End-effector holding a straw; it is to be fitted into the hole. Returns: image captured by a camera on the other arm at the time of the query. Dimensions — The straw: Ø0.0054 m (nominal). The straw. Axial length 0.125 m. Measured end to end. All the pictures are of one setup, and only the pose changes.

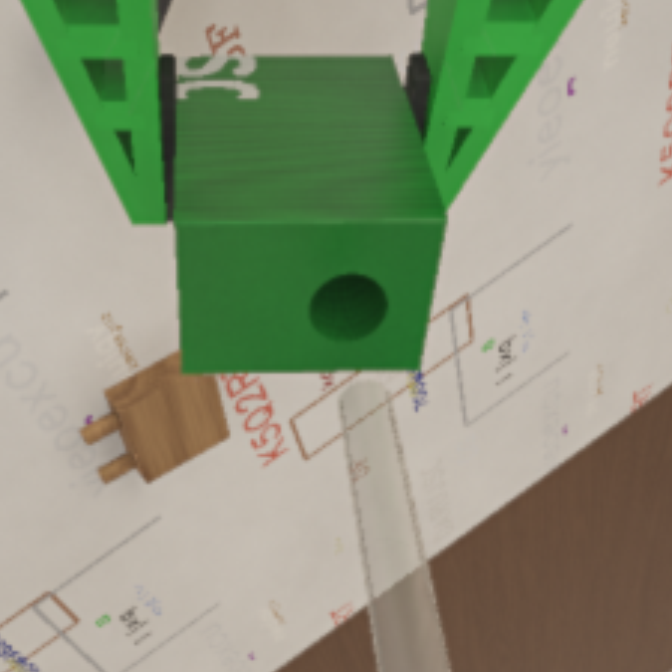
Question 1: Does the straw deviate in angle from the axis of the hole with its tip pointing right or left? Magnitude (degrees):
0.0 degrees
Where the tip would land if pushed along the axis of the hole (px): (348, 312)

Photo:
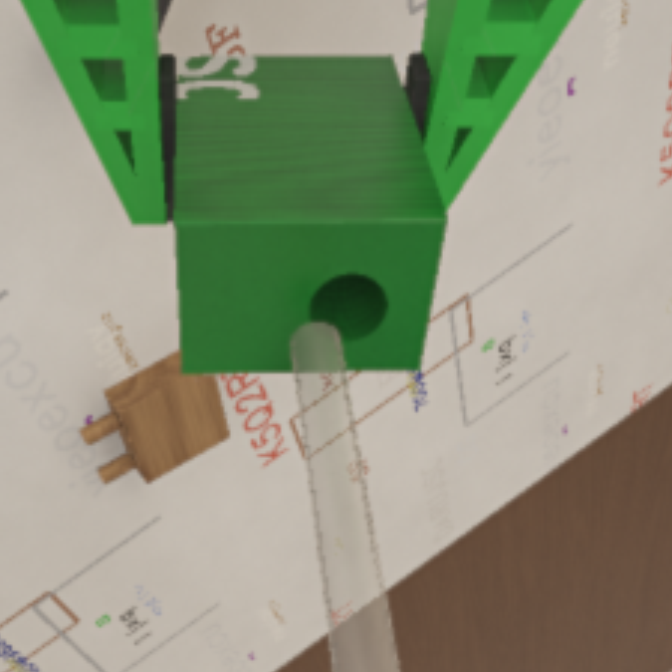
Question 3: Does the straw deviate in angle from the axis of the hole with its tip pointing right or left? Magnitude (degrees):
0.4 degrees left
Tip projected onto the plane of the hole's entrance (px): (311, 319)

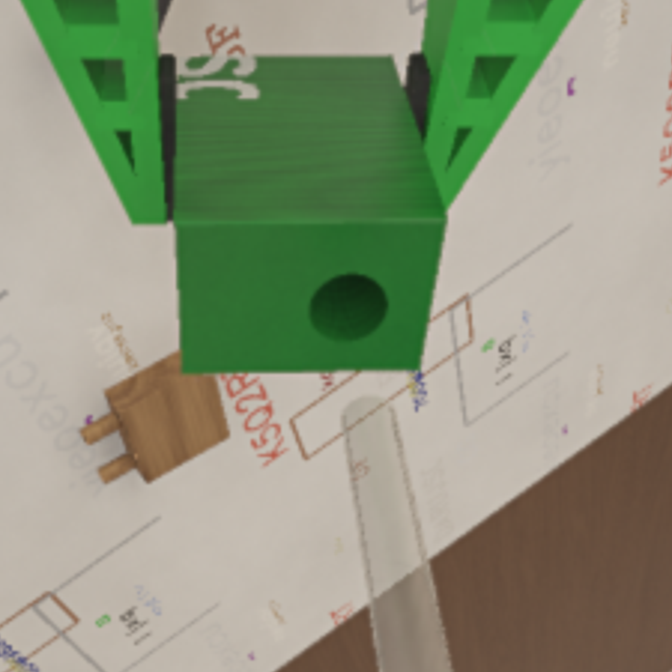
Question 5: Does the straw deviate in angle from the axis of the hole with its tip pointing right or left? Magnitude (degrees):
0.0 degrees
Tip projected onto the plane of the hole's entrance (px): (348, 308)
